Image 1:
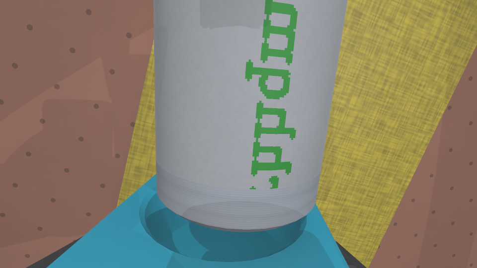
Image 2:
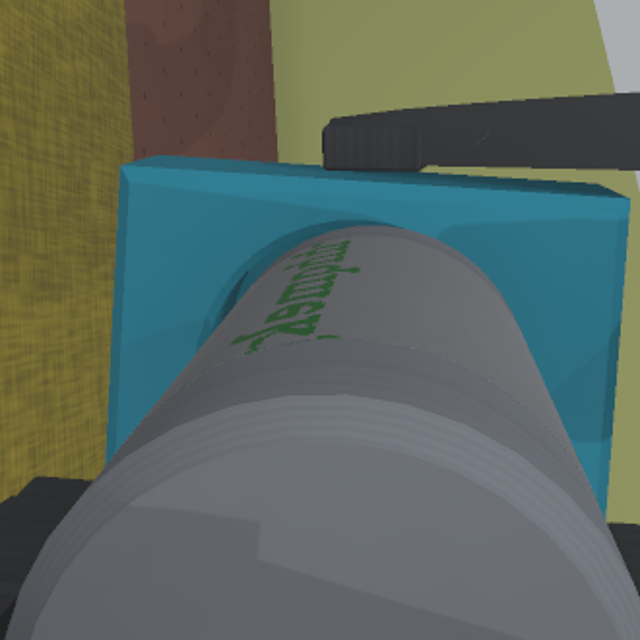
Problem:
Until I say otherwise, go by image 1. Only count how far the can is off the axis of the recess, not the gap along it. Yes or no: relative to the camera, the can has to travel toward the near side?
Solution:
No
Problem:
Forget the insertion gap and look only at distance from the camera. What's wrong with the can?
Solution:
Too close to the camera.
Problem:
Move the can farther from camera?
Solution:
Yes
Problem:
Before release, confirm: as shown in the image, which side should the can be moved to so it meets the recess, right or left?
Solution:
Left
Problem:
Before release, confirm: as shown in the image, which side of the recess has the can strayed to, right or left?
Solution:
Right
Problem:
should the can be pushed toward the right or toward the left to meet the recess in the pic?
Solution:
toward the left
